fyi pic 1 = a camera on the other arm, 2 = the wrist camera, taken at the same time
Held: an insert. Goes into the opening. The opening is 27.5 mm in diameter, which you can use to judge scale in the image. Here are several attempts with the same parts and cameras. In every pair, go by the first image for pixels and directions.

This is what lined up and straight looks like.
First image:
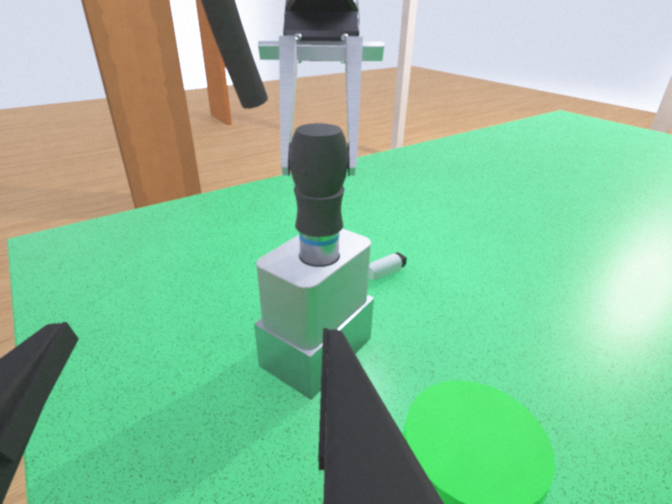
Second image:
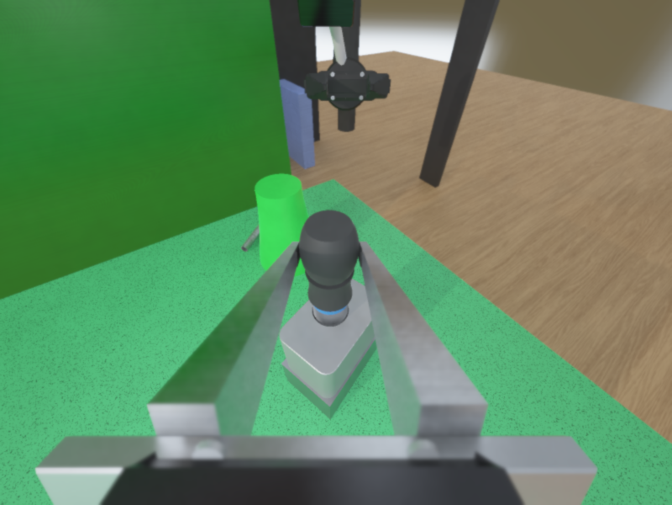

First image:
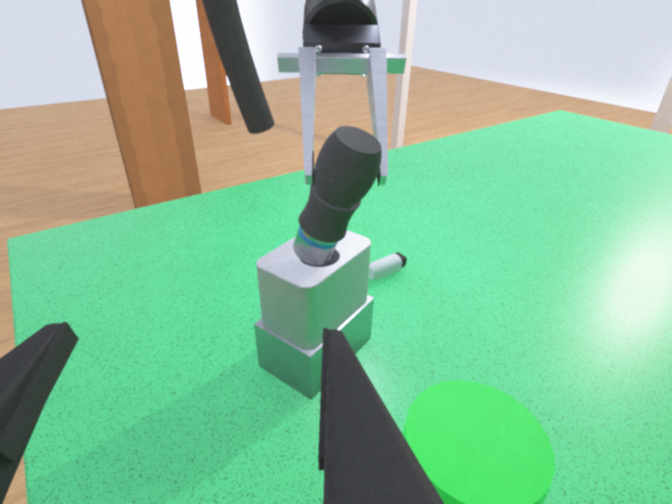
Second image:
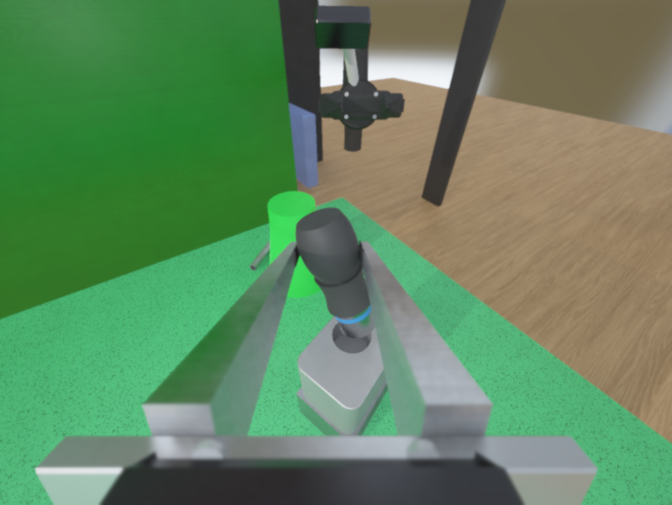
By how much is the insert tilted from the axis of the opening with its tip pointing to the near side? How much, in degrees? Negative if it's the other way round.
-12
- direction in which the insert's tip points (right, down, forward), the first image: [-0.32, 0.70, 0.64]

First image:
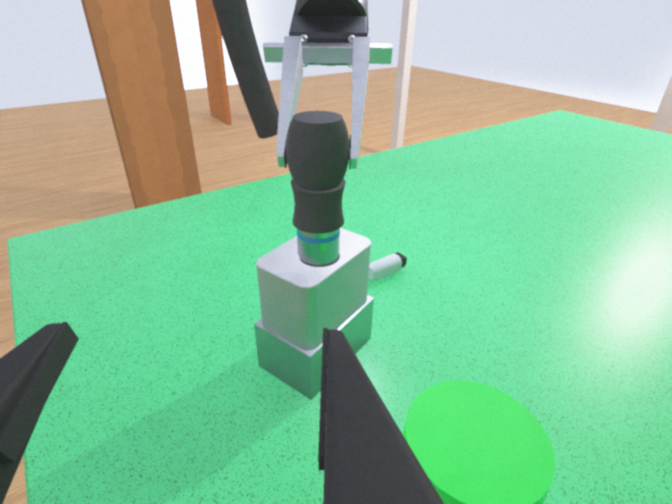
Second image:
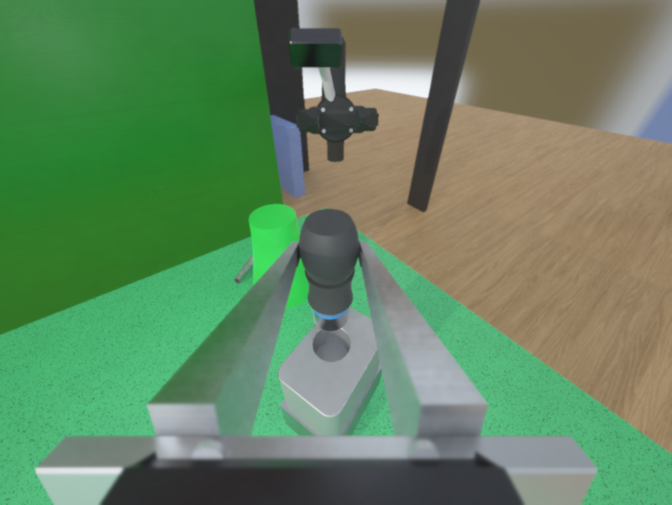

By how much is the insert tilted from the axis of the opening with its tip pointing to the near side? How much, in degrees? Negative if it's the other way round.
0
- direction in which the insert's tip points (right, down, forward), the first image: [-0.01, 0.85, 0.52]

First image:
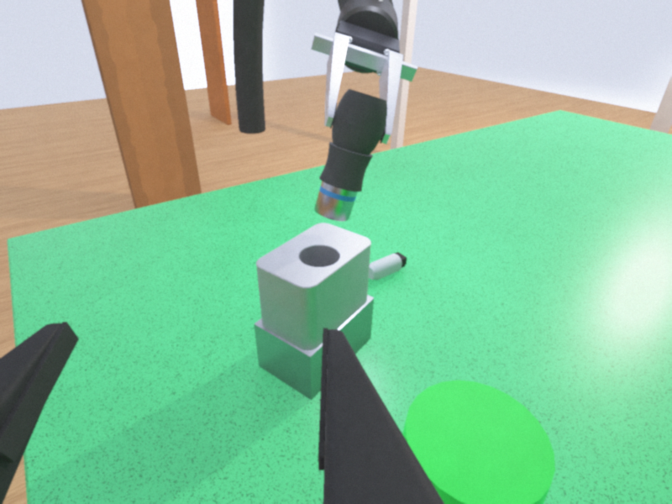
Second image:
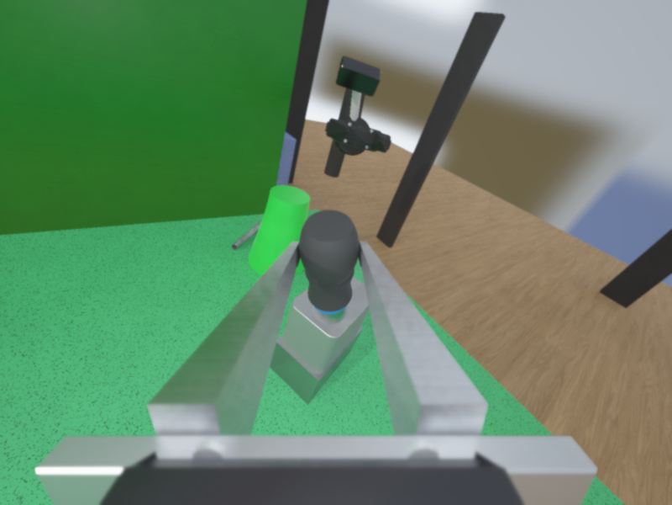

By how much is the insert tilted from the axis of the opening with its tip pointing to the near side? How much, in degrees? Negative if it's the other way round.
+11
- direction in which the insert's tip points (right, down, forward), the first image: [-0.28, 0.90, 0.34]

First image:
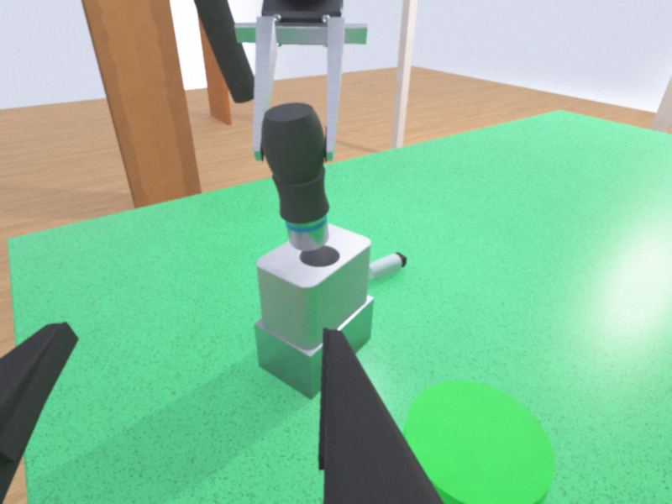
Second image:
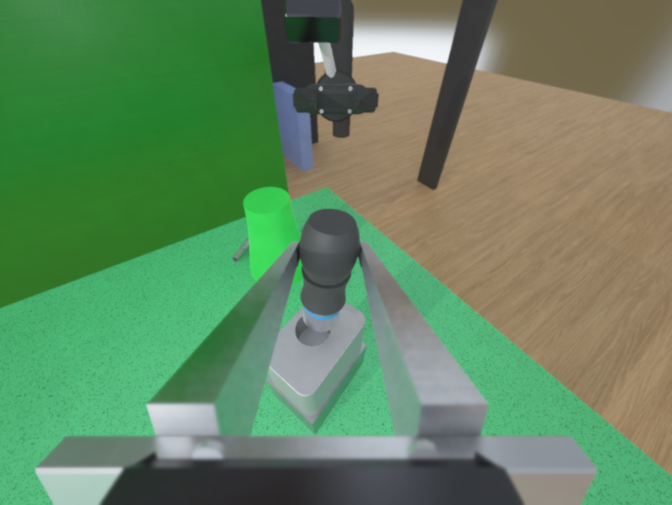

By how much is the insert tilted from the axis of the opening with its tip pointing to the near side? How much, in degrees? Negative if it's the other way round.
-7
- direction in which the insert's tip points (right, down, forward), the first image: [0.10, 0.78, 0.62]
